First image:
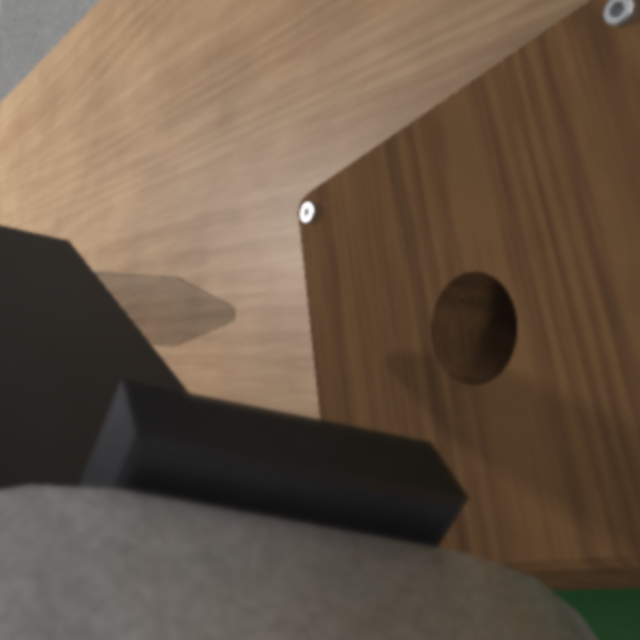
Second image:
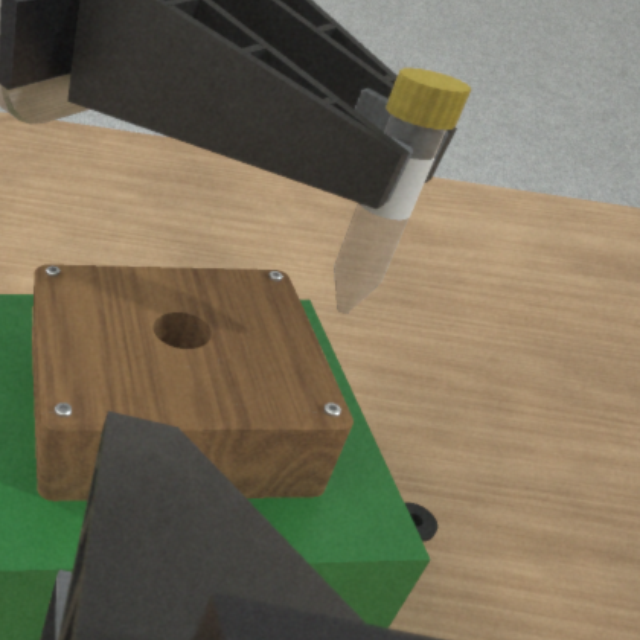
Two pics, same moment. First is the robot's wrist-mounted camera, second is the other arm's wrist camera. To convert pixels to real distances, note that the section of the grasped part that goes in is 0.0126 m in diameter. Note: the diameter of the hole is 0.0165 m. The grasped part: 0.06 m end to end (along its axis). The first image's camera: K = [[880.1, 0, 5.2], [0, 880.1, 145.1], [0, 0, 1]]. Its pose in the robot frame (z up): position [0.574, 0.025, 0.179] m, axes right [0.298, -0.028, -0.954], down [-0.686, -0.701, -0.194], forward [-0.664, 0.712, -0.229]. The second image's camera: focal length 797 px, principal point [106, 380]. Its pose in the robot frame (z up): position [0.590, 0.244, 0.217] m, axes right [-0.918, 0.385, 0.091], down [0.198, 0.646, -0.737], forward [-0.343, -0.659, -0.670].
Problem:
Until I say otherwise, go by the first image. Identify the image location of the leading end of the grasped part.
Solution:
[231, 313]
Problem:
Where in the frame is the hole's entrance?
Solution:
[471, 327]
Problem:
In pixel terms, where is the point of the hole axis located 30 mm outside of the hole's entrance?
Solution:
[290, 295]
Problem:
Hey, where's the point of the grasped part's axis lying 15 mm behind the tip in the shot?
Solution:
[155, 309]
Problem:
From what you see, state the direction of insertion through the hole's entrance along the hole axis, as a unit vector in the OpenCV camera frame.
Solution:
[0.95, 0.19, 0.23]
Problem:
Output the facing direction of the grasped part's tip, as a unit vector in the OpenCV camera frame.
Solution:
[0.98, 0.08, 0.20]
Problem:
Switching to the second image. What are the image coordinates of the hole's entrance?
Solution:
[182, 330]
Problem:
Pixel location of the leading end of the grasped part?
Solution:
[343, 310]
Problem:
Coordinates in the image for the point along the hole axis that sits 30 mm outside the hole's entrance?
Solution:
[200, 238]
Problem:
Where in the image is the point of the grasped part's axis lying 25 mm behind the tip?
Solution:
[377, 224]
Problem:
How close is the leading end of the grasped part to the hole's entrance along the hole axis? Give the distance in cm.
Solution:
1.62 cm
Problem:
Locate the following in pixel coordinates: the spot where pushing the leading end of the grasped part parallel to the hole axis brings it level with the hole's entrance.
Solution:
[326, 357]
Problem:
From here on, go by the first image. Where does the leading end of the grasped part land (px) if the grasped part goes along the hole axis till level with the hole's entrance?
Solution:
[308, 326]
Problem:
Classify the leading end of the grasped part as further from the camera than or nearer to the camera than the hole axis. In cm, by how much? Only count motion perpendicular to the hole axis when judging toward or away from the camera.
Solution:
4.02 cm further
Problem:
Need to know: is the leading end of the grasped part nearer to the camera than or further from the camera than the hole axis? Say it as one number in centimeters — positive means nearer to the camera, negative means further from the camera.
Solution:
-4.02
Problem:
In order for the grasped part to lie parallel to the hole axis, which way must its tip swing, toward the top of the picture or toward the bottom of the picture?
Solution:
down
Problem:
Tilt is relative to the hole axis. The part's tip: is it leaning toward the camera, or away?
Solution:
toward
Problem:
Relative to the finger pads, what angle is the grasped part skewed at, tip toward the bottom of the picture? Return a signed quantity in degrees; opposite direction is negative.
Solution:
-6.5
